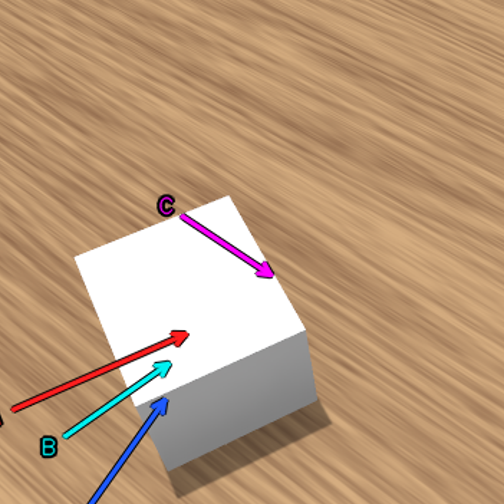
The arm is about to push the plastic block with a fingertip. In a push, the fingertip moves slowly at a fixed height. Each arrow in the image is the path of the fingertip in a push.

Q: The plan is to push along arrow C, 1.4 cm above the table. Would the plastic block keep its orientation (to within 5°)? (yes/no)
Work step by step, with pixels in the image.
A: The push goes from (182, 216) to (270, 274).
In the image, it goes mostly right.
The center of mass is at (199, 330). Projected to the push's height, it's at (203, 343).
The push's line passes above the center of mass.
Pushing right, above the center of mass, turns it clockwise.
Answer: no
